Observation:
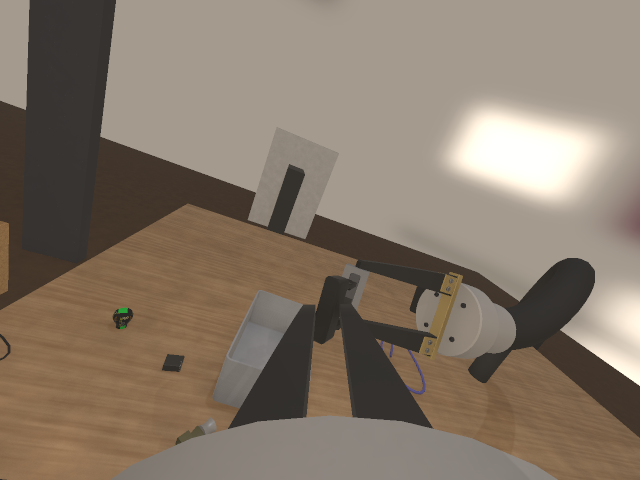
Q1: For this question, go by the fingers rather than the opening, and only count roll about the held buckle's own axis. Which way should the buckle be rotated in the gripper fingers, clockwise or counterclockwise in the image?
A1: Counterclockwise
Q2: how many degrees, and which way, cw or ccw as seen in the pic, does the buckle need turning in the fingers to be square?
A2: 19° ccw
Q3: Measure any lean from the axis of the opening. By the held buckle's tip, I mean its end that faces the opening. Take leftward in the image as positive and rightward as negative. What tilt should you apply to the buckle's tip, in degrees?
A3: 16°
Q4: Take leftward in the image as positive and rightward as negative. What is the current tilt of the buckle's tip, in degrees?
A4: -16°
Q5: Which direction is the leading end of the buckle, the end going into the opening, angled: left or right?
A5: right
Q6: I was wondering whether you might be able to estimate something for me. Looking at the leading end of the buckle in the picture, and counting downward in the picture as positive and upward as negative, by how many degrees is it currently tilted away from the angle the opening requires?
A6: +2°
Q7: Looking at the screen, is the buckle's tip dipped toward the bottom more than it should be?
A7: Yes
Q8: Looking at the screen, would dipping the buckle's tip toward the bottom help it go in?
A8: No
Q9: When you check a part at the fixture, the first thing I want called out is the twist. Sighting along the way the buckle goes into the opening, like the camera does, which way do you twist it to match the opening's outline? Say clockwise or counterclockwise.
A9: clockwise
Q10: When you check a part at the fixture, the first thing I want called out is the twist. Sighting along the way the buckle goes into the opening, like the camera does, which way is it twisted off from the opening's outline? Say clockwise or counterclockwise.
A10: counterclockwise
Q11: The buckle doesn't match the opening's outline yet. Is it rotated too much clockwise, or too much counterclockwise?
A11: It's rotated too much counterclockwise.
